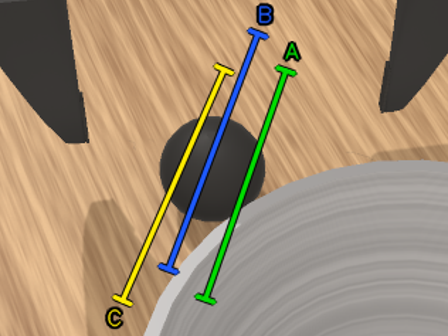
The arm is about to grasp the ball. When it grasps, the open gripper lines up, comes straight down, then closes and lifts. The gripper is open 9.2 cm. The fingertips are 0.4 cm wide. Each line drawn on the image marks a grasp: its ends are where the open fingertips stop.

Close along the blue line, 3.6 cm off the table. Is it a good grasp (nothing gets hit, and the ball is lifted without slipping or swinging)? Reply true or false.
false
